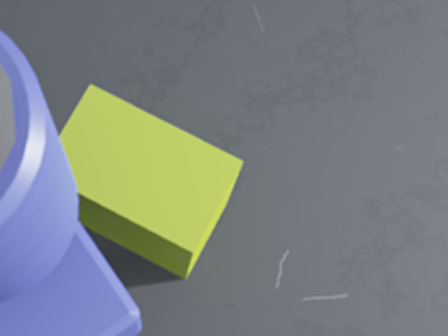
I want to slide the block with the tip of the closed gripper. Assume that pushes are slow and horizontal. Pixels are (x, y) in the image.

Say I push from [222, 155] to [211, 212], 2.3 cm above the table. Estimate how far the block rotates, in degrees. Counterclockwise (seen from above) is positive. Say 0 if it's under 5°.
-27
